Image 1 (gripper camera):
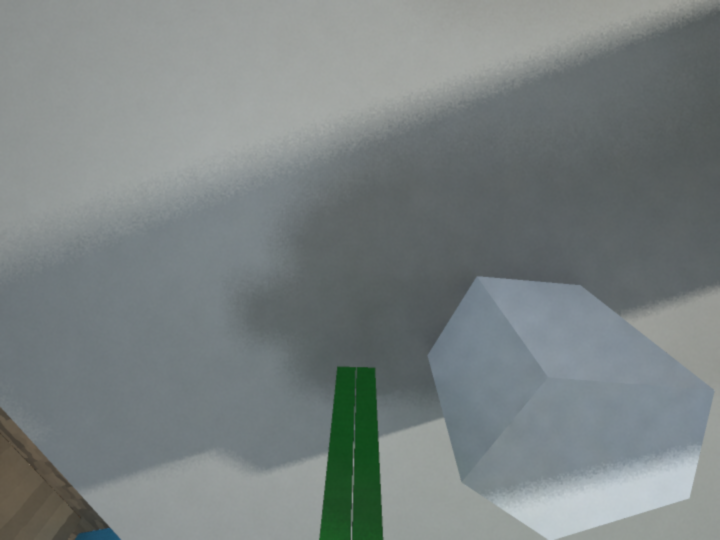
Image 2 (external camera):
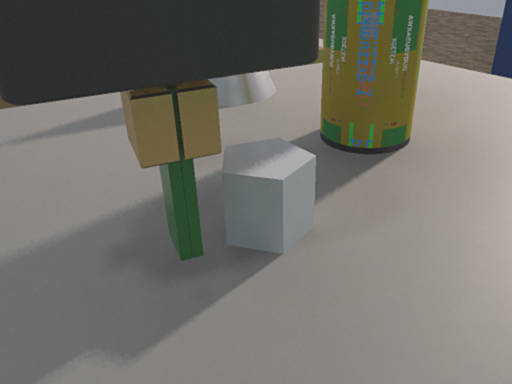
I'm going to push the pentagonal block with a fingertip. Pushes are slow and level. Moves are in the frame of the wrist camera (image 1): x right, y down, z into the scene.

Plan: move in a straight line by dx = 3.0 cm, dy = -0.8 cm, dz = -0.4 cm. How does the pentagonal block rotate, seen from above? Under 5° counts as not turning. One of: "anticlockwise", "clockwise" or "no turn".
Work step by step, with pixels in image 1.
The push goes from [355, 397] to [461, 376].
In image 1, it goes mostly right.
The center of mass is at [541, 389]. Projected to the push's height, it's at [525, 364].
The push's line passes through the center of mass.
Pushing right, through the center of mass, slides it with almost no turn.
Answer: no turn

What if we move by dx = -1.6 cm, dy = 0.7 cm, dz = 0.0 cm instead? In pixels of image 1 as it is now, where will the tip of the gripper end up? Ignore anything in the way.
[300, 421]

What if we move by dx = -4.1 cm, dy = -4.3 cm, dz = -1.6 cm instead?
[190, 249]

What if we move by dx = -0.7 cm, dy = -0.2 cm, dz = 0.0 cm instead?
[331, 389]

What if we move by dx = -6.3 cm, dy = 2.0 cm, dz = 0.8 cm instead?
[157, 452]
